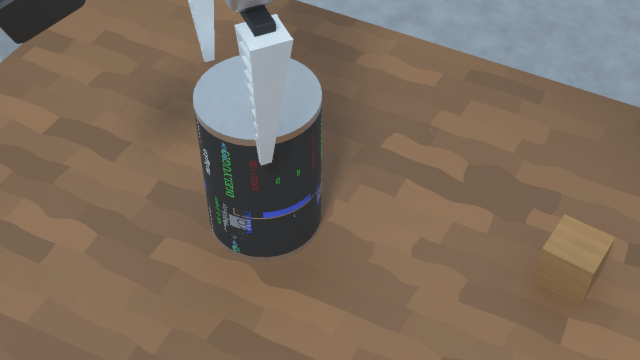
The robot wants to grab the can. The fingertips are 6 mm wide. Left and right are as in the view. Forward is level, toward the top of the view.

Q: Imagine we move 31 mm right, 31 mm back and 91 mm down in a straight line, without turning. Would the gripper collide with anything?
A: Yes.
